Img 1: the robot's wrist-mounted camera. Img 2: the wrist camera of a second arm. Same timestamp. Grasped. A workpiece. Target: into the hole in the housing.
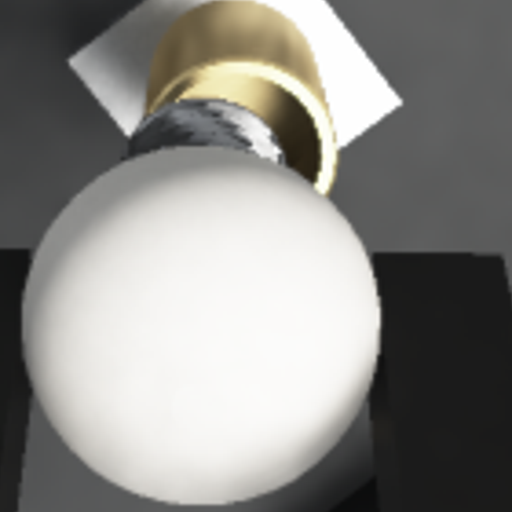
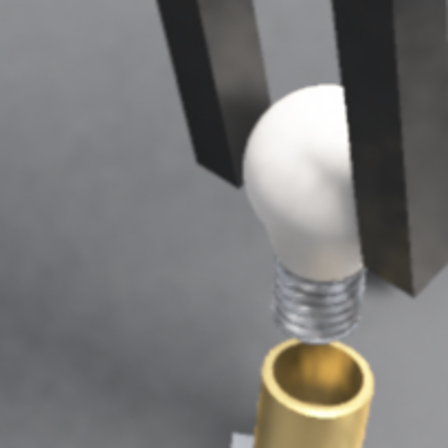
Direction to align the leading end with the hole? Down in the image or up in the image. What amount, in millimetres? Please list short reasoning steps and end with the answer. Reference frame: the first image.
Leading end at (203, 172), hole at (238, 156)
Gap along the axis ≈ 9.7 mm
Pushed straight in, it lands at (204, 142)
Its miss has a component of 13.4 px up in the image
Scale that way ≈ 11.07 px/mm
Offset = 13.4 / 11.07 = 1.2 mm
=> Down, 1.2 mm
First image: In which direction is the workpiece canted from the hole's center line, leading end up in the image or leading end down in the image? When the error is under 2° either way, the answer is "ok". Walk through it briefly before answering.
Leading end at (203, 172)
30 mm back along its center line: (200, 329)
If it were straight, that would be at (202, 296)
The difference has a component of 33.8 px down in the image
At about 14.18 px/mm, that's 33.8 / 14.18 = 2.4 mm
Its rear end leans asin(2.4 / 30) = 5° that way, so its leading end points up in the image
=> Up
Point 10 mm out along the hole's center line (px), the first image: (240, 188)
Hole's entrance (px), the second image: (318, 373)
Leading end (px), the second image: (315, 314)
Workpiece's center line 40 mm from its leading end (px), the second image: (332, 109)
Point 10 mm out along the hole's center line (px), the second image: (325, 327)
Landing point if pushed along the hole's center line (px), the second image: (308, 360)
